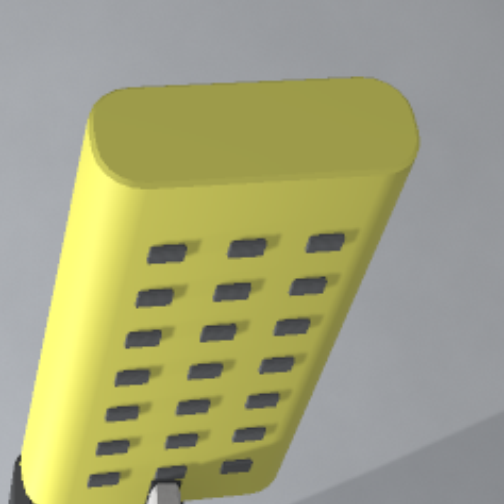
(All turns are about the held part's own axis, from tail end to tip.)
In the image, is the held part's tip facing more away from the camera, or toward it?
toward
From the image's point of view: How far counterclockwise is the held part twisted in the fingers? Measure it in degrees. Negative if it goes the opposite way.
7.2
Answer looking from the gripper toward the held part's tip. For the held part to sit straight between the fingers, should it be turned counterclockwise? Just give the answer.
yes
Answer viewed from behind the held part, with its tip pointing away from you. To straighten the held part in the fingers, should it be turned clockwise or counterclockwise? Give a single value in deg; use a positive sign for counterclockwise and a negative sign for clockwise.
7.2
